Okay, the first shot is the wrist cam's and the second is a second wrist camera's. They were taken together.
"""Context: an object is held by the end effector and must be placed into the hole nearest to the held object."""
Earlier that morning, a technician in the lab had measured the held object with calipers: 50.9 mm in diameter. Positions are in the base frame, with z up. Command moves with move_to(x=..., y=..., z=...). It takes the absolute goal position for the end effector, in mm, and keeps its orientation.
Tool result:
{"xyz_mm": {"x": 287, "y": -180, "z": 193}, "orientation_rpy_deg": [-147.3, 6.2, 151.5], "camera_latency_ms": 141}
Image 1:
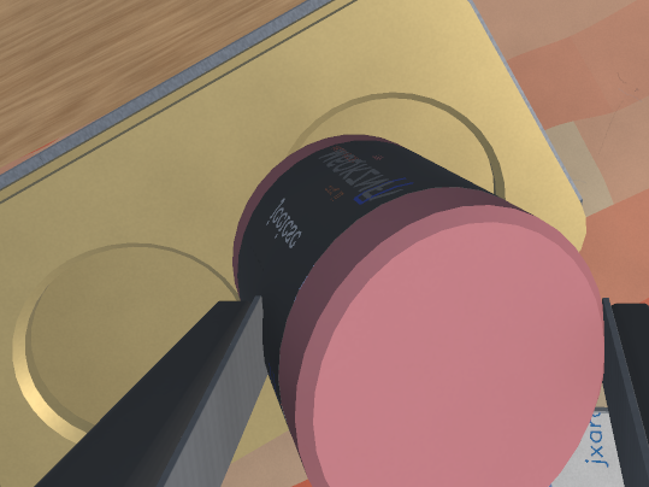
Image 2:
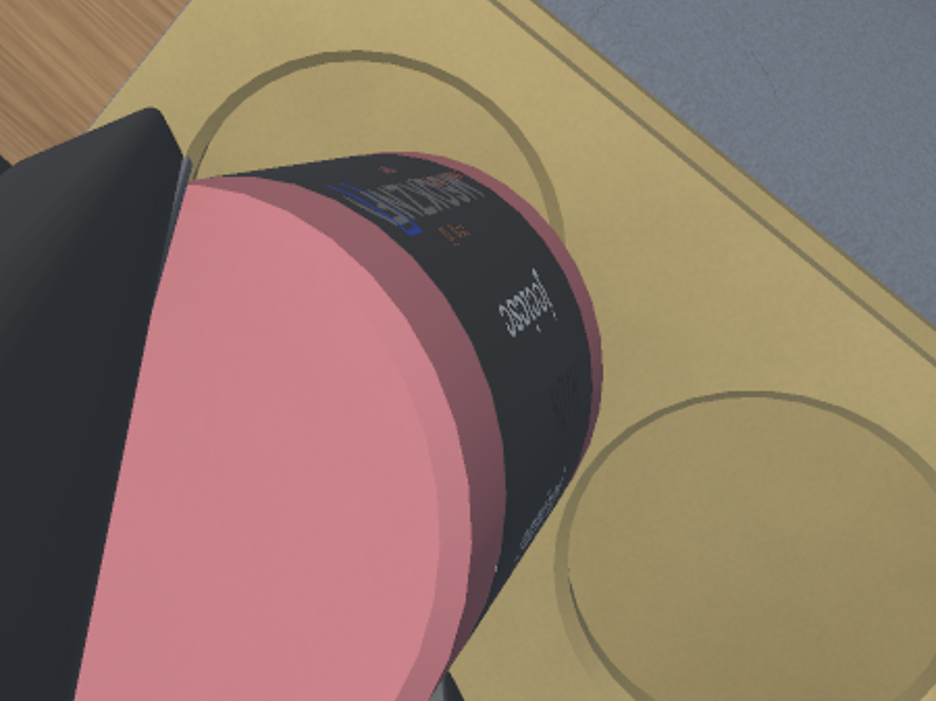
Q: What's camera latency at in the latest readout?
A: 141 ms
